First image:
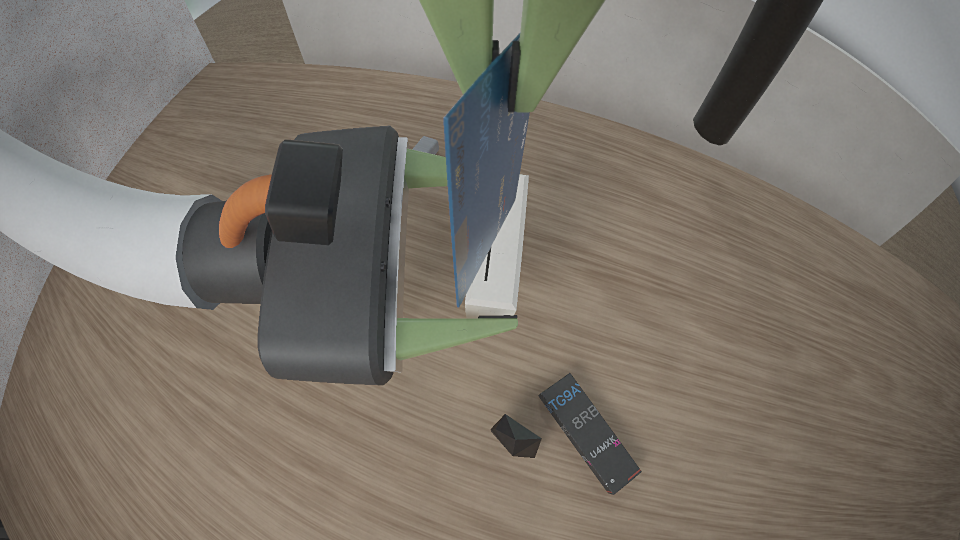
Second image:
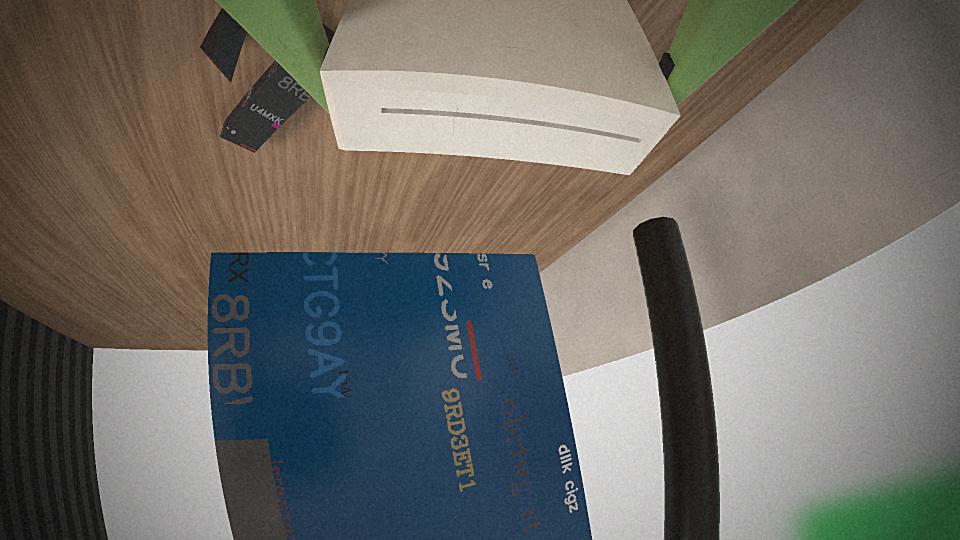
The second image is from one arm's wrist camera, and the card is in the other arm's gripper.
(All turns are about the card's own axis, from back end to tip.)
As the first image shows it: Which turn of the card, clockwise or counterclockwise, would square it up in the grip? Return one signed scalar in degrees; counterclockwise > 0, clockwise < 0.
25
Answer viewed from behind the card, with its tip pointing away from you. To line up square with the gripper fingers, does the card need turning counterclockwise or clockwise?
counterclockwise
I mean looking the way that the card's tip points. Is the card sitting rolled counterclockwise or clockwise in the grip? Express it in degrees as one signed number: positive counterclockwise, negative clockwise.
-25
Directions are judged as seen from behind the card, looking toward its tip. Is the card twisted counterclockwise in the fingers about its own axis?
no
